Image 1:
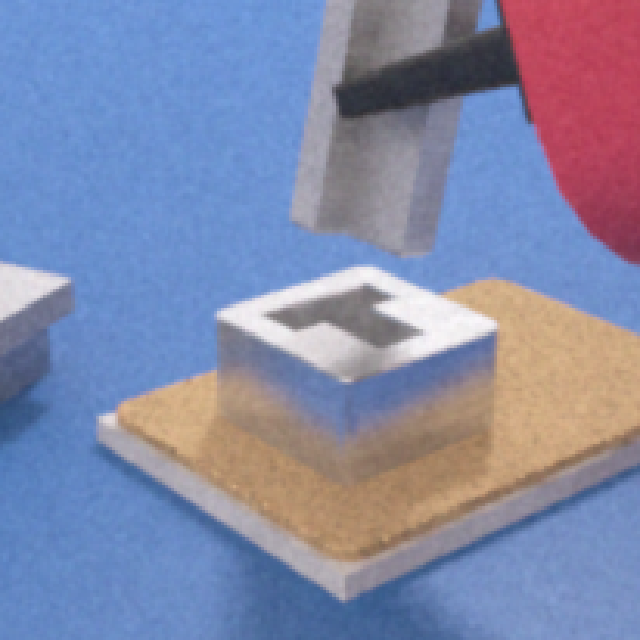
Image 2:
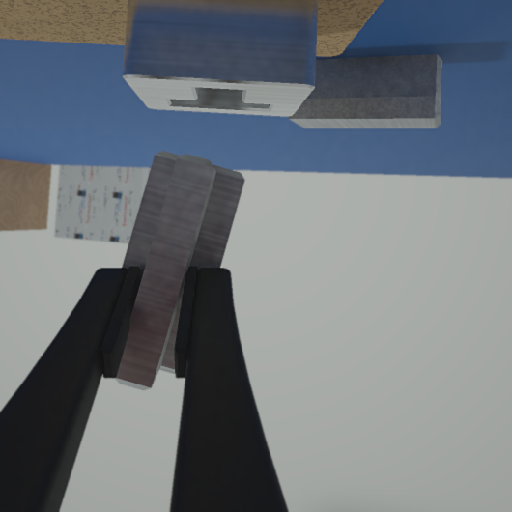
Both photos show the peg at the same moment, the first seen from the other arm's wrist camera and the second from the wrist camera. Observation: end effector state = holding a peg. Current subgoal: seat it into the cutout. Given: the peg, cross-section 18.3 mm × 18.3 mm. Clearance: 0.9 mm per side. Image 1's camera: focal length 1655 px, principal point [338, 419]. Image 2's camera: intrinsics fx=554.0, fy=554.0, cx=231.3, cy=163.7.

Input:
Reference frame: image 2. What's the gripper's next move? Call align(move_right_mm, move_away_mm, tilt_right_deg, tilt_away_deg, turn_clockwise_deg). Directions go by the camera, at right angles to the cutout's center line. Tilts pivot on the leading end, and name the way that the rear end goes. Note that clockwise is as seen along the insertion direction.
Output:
align(2.9, -0.2, 13, -1, 1)

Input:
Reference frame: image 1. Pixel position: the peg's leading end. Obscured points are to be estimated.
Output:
[373, 242]

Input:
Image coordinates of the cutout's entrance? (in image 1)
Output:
[357, 318]

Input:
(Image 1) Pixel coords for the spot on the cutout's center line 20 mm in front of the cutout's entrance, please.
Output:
[360, 193]

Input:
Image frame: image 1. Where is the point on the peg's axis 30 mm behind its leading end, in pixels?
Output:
[410, 41]

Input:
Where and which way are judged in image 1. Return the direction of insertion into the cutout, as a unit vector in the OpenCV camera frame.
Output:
[-0.01, 0.89, 0.46]

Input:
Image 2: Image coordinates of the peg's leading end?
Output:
[200, 159]

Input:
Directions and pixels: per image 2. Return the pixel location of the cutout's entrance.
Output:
[219, 99]

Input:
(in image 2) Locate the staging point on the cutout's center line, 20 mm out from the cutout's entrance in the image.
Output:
[213, 205]

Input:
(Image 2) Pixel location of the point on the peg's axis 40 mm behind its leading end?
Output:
[140, 367]

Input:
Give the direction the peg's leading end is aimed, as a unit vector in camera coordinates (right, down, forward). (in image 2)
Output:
[0.27, -0.96, 0.06]

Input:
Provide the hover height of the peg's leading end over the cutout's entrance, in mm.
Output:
11.6 mm

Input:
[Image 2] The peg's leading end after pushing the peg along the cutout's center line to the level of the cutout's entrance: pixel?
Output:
[204, 99]

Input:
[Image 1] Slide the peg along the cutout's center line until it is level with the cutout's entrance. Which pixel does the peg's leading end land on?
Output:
[371, 313]

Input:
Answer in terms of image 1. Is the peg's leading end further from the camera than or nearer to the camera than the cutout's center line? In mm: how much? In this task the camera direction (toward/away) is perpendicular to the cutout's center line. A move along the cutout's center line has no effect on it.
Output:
further, 2.0 mm

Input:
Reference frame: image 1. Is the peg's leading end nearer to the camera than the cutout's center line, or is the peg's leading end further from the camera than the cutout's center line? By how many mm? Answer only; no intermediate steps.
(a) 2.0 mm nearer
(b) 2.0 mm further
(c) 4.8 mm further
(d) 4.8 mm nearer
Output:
b

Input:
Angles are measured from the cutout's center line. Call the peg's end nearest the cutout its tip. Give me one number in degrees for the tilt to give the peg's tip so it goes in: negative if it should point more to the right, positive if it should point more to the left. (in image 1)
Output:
-9.1°

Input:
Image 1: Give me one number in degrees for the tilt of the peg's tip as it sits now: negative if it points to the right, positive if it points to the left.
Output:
+9.1°
